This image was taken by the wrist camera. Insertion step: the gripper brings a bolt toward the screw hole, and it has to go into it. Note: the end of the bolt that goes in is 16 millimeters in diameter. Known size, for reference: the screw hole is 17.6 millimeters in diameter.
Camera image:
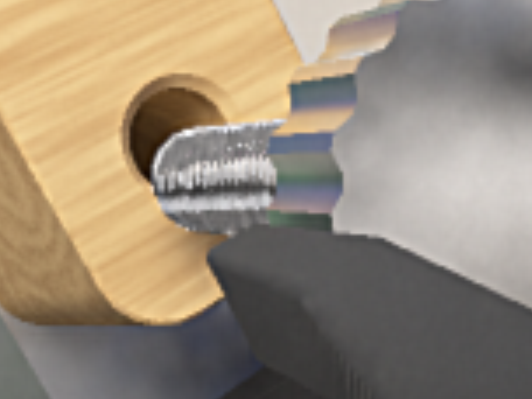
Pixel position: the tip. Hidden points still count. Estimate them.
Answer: (201, 179)

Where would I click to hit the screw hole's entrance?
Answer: (186, 140)

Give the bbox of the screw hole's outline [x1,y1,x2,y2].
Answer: [134, 85, 237, 194]

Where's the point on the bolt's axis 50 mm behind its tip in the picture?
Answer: (341, 180)

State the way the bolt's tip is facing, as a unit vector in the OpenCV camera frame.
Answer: [-0.52, -0.02, 0.85]

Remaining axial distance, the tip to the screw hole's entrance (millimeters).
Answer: 11.3 mm

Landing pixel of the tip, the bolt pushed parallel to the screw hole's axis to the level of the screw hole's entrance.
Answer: (170, 186)

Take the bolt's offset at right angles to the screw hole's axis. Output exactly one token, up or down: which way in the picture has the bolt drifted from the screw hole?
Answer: down

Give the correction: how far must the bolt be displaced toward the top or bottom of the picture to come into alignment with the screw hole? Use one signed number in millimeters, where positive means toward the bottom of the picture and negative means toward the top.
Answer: -6.4 mm

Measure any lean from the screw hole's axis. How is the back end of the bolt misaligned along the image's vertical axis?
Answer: Tilted down

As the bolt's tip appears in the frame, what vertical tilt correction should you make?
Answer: Tip tilted down

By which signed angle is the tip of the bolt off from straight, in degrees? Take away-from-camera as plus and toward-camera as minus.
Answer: +8°

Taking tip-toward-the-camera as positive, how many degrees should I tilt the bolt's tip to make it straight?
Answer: 8 degrees

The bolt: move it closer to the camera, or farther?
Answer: Farther

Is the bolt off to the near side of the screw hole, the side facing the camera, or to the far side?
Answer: near

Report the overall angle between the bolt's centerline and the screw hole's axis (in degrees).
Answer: 9°
